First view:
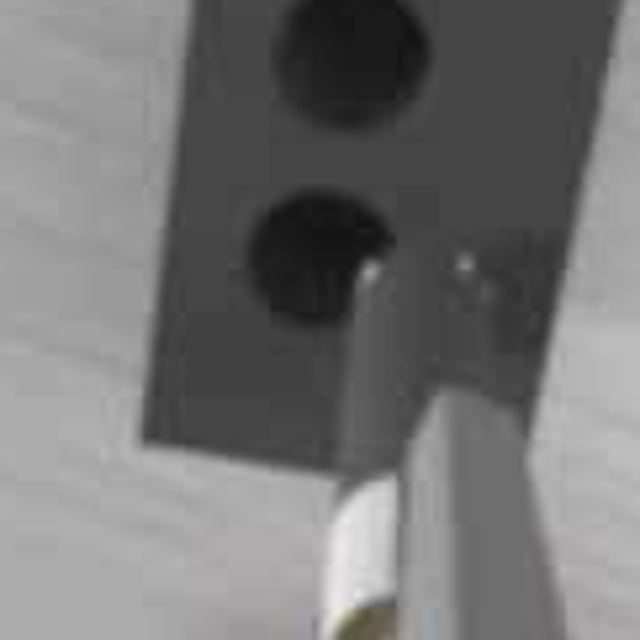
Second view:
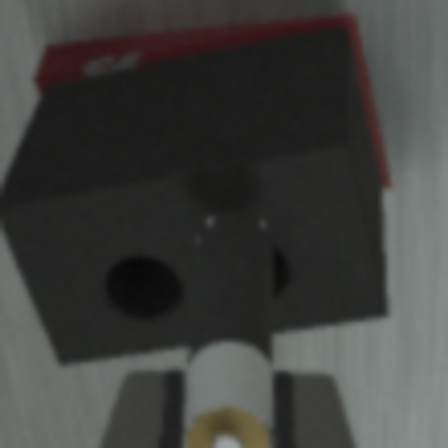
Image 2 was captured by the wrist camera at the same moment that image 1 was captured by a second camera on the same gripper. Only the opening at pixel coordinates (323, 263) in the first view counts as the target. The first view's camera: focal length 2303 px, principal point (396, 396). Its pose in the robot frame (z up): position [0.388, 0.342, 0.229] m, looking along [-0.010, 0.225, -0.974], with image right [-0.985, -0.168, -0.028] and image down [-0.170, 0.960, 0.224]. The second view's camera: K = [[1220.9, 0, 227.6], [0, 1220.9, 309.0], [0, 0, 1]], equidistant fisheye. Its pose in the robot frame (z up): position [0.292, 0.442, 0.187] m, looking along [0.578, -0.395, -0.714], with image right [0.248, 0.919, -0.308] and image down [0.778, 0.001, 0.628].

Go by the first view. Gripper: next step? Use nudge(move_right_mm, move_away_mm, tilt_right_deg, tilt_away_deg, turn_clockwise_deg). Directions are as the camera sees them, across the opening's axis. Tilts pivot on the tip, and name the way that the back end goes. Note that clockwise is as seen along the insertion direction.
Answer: nudge(-8.1, -0.1, -3, -4, 0)
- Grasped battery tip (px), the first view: (422, 304)
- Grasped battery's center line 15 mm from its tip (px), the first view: (418, 406)
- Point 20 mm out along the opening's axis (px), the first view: (296, 377)
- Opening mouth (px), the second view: (248, 271)
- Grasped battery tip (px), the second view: (235, 241)
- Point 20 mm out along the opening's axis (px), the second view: (239, 357)
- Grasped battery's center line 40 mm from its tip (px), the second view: (228, 419)
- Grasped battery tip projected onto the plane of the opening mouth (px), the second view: (236, 226)
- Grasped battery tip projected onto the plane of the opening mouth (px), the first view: (425, 284)
